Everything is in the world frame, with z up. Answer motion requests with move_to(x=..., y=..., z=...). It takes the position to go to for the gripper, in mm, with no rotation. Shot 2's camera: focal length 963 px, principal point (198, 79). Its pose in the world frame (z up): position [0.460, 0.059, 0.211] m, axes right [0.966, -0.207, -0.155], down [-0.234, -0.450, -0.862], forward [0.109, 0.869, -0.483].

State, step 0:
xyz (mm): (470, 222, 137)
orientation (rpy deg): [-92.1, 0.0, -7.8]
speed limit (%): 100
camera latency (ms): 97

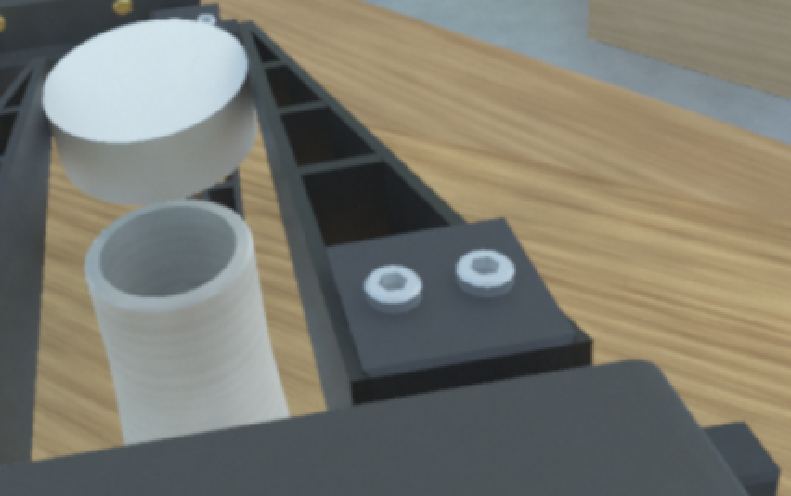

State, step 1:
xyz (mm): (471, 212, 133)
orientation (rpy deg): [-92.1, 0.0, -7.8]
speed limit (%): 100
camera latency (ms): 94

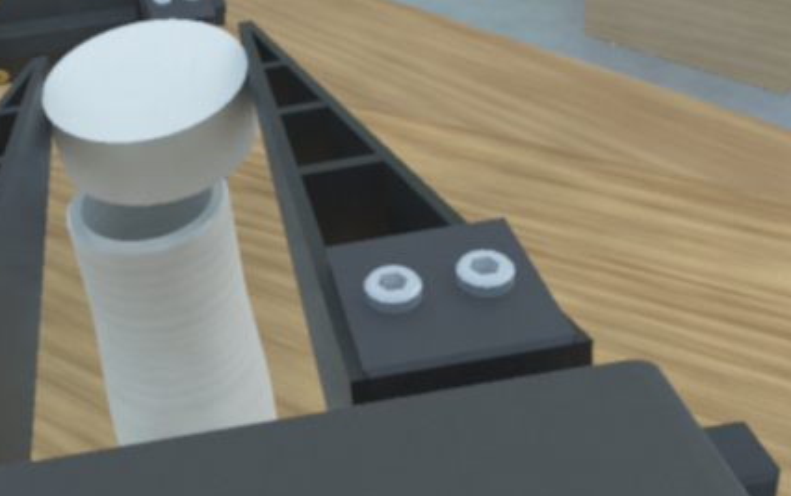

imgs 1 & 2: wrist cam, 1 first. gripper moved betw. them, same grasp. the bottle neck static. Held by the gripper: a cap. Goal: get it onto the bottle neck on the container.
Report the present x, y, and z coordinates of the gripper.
(471, 212, 133)
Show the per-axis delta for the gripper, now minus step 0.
(1, -10, -4)
